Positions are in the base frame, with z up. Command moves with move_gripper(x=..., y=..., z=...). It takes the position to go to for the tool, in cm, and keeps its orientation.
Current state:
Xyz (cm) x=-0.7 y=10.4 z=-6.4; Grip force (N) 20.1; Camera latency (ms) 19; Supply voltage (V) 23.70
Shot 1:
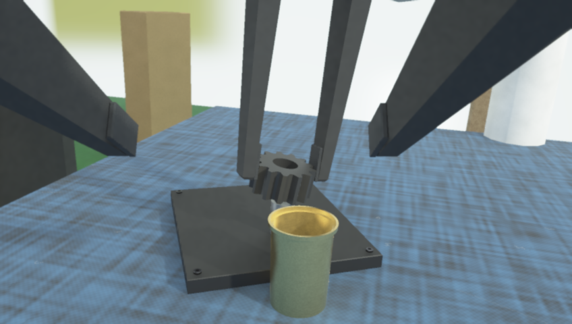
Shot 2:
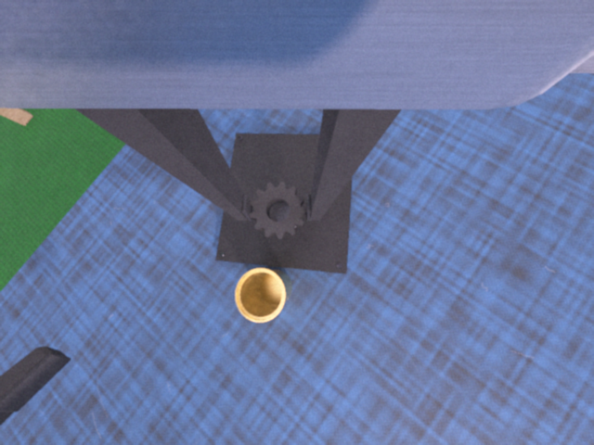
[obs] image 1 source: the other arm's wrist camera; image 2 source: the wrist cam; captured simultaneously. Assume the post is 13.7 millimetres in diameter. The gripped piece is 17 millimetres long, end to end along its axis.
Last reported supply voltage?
23.70 V
